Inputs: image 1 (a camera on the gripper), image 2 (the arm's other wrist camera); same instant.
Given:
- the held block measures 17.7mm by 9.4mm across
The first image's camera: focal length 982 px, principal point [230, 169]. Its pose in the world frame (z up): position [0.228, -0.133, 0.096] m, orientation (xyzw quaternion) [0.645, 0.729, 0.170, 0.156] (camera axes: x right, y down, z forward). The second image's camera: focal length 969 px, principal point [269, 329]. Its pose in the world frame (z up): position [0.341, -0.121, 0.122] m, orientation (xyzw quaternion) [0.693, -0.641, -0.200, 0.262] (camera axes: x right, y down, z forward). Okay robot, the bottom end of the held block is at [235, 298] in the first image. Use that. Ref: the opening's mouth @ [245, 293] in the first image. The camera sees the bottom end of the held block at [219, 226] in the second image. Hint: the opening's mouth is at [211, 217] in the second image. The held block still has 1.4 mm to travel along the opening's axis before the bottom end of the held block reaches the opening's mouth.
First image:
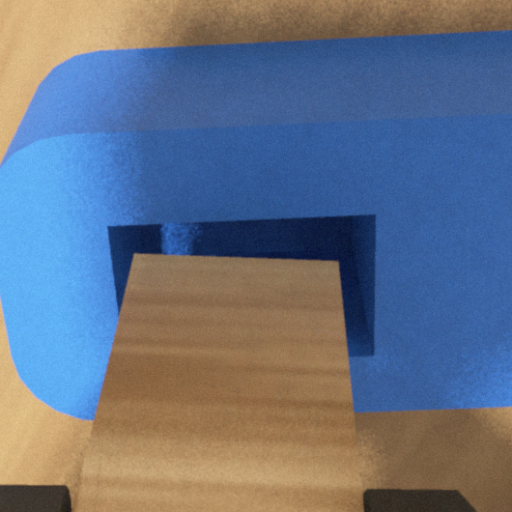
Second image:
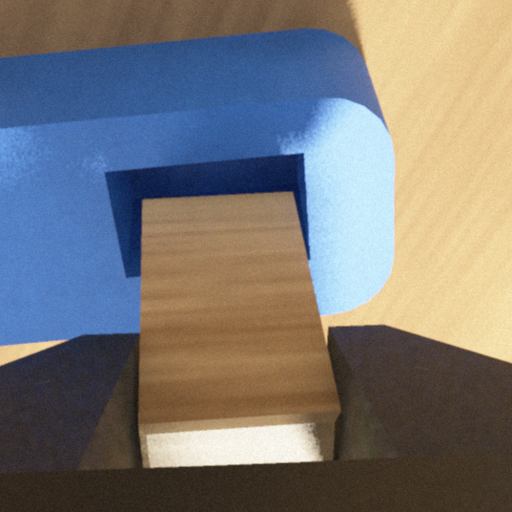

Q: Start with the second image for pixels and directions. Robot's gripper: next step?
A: Turn the held block 4 deg anticlockwise, as seen from its tail end. Then guide it straight in.
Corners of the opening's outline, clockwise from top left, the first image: [107, 226], [376, 214], [374, 356], [124, 365]
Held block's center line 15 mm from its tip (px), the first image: [227, 411]
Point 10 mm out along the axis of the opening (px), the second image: [212, 264]
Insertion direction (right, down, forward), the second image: [-0.06, -0.62, 0.78]
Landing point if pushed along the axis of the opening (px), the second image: [218, 220]
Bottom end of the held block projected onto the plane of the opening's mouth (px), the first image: [235, 289]
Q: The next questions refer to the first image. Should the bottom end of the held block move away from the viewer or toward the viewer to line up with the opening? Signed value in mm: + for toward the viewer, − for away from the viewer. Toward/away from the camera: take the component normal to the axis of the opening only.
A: -0.4
